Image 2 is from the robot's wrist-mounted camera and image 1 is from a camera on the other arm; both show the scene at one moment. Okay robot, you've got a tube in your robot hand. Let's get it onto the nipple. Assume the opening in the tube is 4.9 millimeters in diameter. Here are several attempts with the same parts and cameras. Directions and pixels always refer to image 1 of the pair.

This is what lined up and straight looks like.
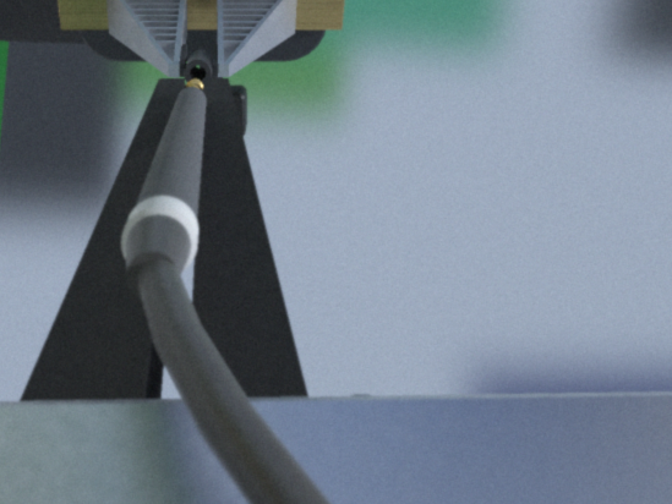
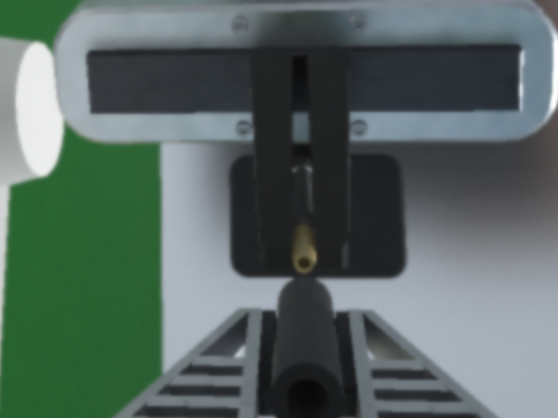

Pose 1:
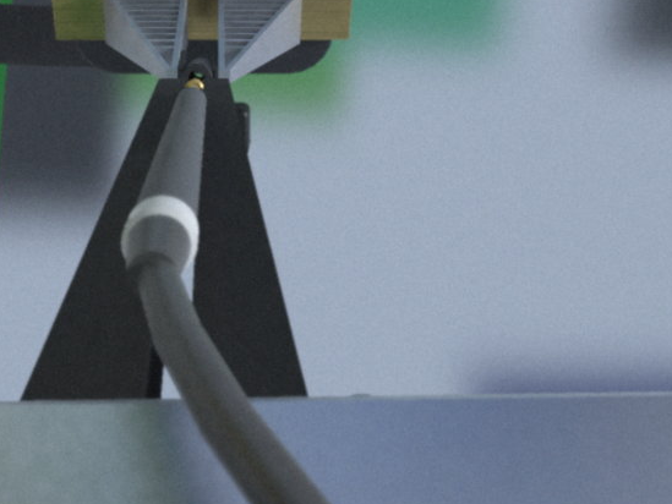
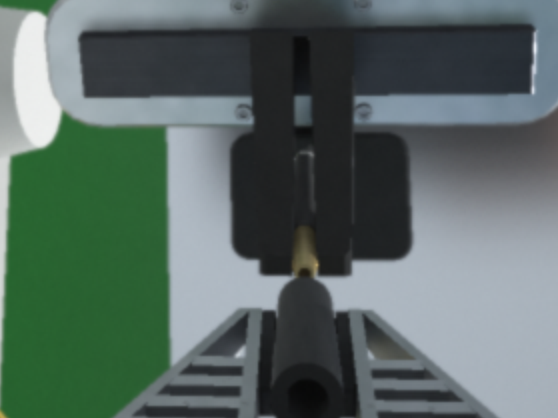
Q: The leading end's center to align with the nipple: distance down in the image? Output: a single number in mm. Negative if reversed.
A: 0
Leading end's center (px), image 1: (197, 78)
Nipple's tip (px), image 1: (195, 85)
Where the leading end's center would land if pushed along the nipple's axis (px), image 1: (195, 85)
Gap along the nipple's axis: 15 mm

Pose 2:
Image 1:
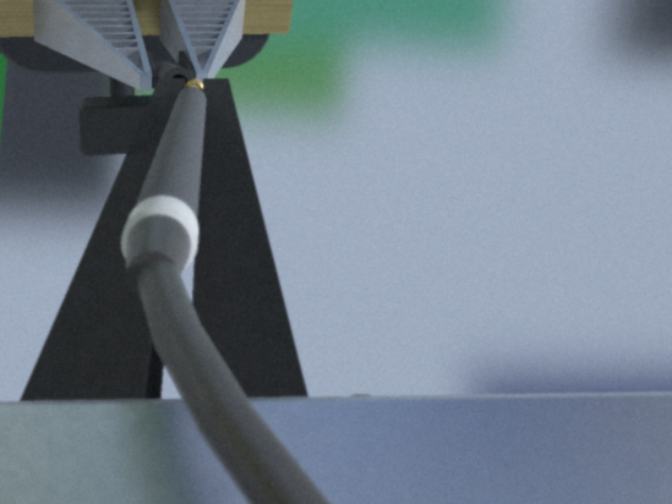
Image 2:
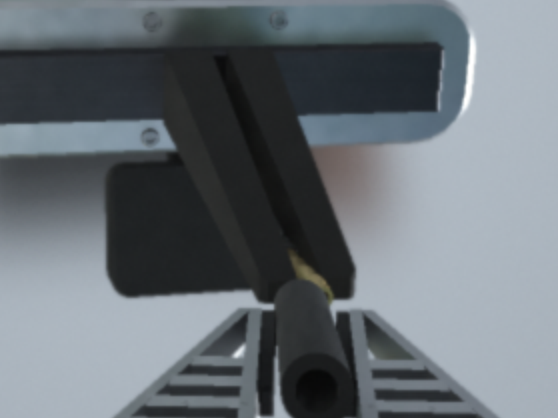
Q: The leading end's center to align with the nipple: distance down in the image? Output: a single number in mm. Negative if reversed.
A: 0
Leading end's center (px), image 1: (178, 83)
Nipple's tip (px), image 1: (195, 85)
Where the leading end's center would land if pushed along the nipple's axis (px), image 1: (178, 85)
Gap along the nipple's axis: 3 mm

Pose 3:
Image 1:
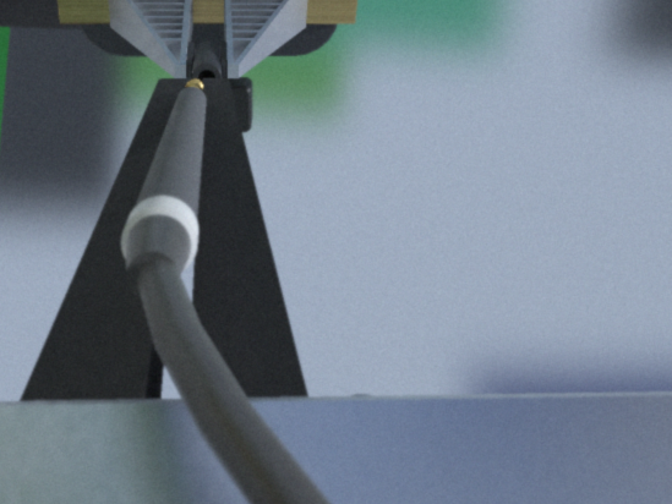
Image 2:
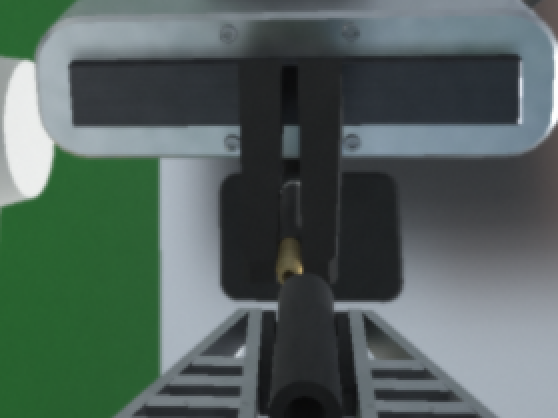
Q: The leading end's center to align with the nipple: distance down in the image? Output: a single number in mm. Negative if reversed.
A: 0
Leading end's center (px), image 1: (206, 78)
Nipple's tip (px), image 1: (195, 85)
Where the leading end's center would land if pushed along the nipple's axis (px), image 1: (206, 85)
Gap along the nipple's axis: 15 mm

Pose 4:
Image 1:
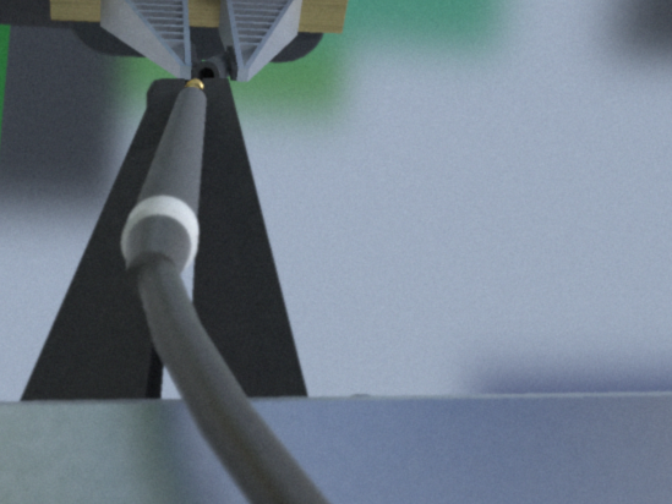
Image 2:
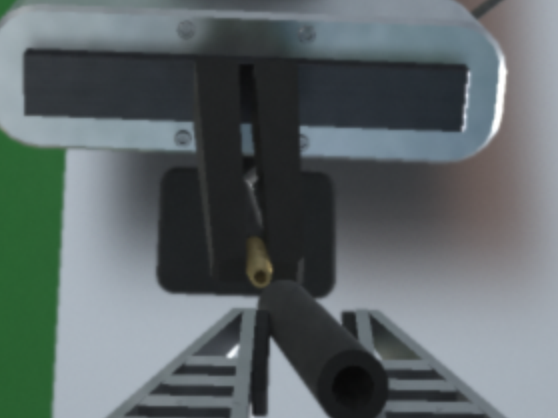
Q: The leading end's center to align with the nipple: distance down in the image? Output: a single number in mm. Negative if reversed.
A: 0
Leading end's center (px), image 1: (206, 75)
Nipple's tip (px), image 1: (195, 85)
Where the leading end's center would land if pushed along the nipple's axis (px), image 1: (205, 84)
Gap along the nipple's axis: 18 mm

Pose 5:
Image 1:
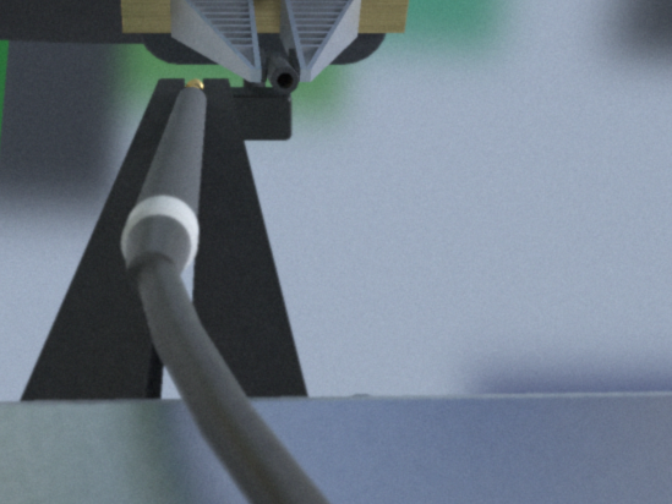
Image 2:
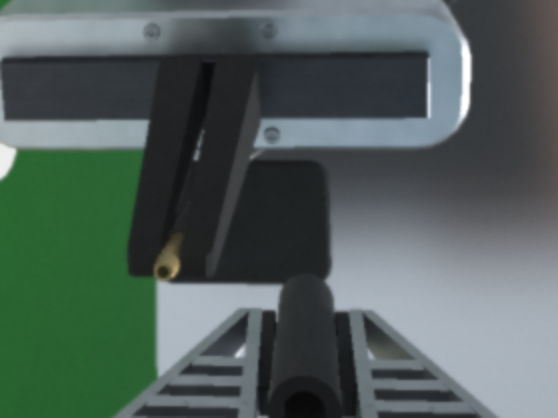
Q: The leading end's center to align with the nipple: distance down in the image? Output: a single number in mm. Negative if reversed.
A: -2
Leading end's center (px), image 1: (285, 80)
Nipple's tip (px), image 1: (195, 85)
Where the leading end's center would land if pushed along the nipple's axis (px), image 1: (296, 92)
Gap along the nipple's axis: 25 mm
